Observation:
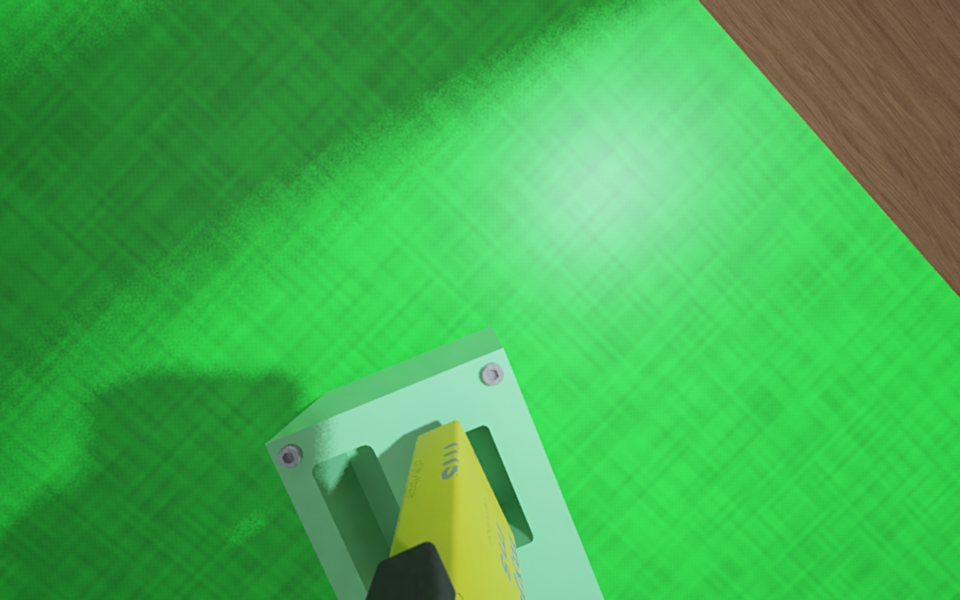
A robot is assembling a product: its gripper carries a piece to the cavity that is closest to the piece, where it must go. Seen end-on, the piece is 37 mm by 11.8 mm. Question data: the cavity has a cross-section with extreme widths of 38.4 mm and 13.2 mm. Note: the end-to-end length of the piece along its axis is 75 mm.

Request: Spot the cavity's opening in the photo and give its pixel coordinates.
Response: (490, 491)
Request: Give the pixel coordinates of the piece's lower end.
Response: (466, 489)
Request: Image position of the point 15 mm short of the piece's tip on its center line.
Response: (467, 533)
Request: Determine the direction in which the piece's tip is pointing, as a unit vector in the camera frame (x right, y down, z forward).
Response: [-0.06, -0.12, 0.99]
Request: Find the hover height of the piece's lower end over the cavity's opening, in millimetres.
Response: 10
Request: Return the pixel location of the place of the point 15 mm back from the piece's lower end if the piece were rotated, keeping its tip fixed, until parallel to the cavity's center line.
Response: (466, 530)
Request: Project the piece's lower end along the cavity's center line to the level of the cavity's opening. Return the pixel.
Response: (466, 468)
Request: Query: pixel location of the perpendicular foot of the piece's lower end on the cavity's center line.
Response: (493, 514)
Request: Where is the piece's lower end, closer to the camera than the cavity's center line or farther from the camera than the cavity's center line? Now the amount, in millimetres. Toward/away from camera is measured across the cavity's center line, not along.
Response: 7 mm closer
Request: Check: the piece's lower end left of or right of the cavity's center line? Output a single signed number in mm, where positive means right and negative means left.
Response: -6
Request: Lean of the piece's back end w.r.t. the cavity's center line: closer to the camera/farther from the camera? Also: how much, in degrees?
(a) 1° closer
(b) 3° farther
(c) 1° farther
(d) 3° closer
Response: b
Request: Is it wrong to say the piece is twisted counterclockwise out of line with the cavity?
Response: No
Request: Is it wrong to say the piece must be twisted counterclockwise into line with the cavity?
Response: Yes
